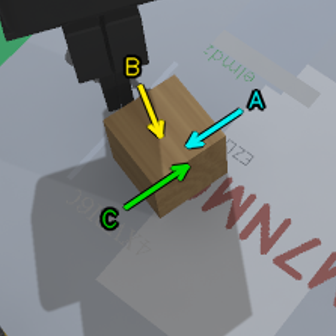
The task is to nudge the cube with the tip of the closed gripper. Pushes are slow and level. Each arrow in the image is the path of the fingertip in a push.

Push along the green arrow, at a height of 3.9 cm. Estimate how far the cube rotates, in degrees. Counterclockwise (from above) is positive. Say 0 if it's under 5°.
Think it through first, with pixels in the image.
The push goes from [126, 207] to [186, 166].
In the image, it goes mostly right.
The center of mass is at [167, 147]. Projected to the push's height, it's at [164, 132].
The push's line passes below the center of mass.
Pushing right, below the center of mass, turns it counterclockwise.
Answer: 38
